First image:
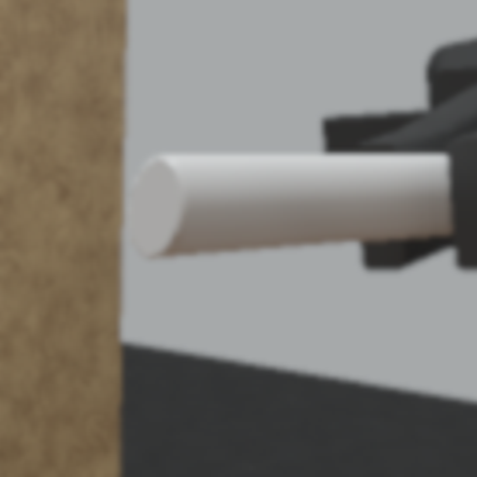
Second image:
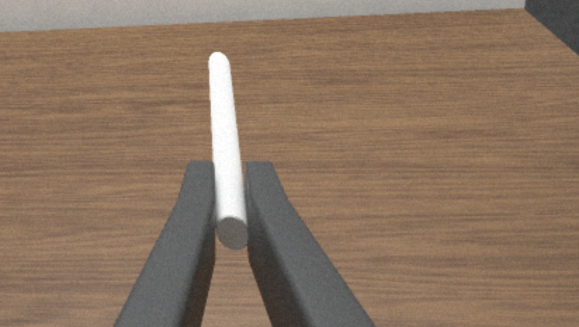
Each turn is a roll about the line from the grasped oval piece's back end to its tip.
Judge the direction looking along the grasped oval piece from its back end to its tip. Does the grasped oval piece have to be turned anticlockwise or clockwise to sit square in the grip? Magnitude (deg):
clockwise, 16.0°

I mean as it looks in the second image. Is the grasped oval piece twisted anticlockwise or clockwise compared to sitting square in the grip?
anticlockwise

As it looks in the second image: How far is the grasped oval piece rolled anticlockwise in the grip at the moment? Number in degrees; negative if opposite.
16.0

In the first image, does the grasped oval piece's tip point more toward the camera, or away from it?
toward

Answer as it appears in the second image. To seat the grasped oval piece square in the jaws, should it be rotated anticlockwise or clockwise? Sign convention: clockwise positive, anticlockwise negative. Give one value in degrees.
16.0
